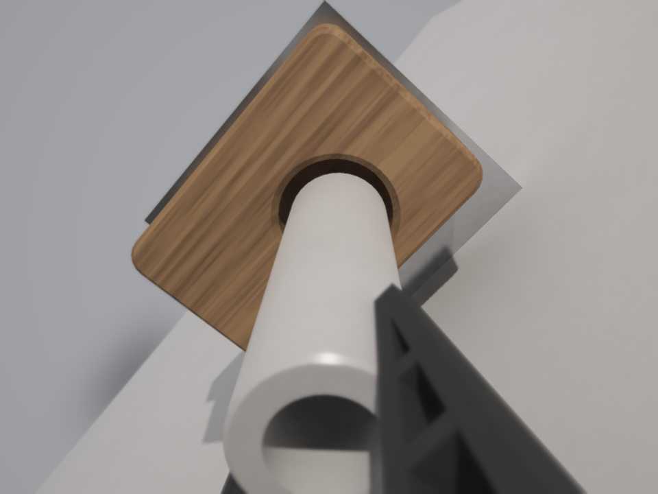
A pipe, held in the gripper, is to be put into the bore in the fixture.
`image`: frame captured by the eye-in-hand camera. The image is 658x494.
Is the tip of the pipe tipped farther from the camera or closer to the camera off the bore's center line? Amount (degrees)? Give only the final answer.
Farther, 1 degree
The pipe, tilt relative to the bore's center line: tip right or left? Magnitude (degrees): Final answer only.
Right, 1 degree
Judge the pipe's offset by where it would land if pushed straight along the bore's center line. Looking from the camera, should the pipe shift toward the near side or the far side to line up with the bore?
Near side
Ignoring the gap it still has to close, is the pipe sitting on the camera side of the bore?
No
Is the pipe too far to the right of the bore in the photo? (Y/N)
Y
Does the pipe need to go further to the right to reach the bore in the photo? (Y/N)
N
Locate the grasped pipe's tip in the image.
[338, 220]
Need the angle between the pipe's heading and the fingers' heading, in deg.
2 degrees
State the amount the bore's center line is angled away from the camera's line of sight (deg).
18 degrees
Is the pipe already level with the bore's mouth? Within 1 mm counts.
Yes
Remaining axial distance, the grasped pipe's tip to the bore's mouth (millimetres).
0.6 mm
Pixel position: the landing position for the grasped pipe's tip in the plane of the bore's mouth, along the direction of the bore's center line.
[338, 220]
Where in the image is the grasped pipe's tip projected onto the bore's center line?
[335, 218]
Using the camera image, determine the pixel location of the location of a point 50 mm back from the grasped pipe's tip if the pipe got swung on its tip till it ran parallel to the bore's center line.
[340, 297]
